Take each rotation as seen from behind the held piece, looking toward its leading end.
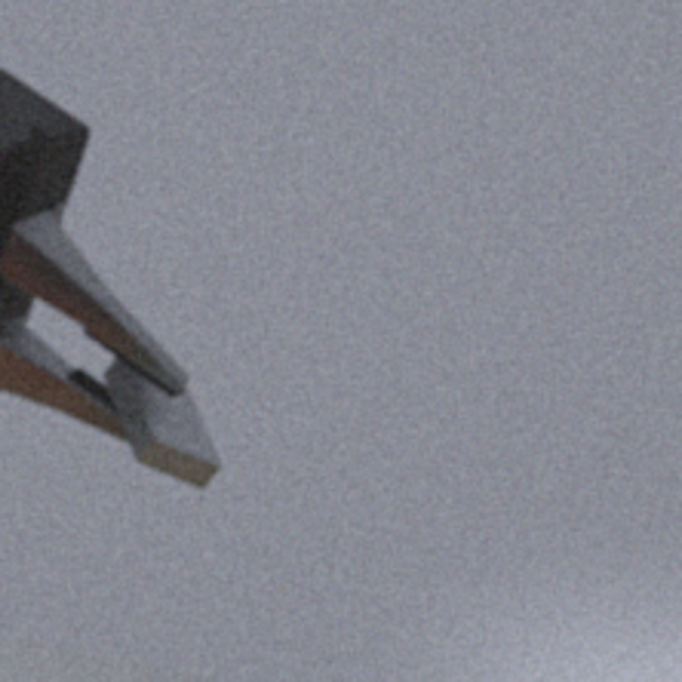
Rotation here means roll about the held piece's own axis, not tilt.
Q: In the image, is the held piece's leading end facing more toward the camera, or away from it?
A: toward

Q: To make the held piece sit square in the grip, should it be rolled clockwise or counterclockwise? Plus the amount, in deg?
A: 18° clockwise
